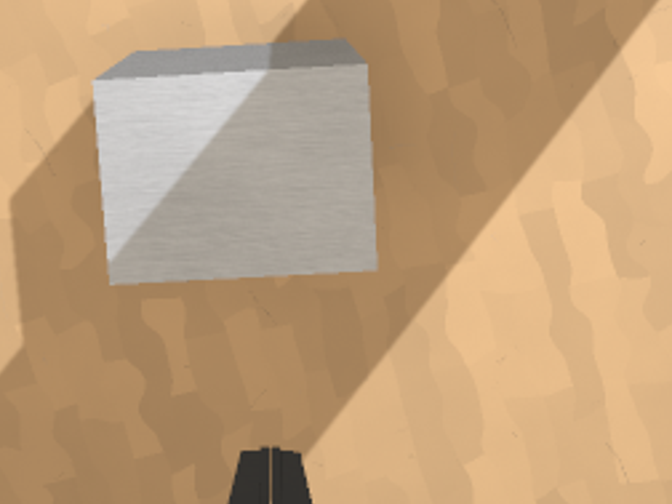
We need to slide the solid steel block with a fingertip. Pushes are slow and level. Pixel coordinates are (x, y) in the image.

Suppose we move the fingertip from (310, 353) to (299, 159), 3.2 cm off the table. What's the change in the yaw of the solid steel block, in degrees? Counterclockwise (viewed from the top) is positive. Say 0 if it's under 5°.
20
